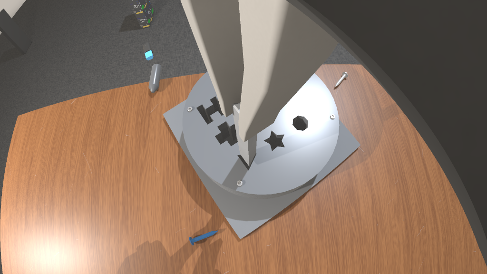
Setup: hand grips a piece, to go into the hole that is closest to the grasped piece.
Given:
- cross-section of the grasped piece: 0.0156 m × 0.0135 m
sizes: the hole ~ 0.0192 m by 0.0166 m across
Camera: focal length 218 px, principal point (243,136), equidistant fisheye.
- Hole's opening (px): (247,159)
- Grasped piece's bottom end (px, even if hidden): (248,157)
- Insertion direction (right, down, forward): [0.04, 0.37, 0.93]
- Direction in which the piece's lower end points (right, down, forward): [0.04, 0.37, 0.93]
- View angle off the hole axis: 16 degrees
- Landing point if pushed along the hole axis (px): (248,158)
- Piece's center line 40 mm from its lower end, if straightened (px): (247,143)
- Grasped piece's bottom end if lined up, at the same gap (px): (247,158)
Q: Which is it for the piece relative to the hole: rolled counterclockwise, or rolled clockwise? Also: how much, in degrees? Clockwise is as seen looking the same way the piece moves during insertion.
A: 0 degrees
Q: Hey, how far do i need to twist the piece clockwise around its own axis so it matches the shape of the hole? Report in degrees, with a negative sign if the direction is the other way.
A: 0
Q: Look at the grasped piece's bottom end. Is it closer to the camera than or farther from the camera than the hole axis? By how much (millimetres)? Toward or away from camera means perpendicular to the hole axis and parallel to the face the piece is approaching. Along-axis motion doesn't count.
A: Farther, 0.7 mm
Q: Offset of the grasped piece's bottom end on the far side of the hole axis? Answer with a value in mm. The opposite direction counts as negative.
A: 0.7
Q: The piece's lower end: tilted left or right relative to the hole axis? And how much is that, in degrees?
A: 0 degrees
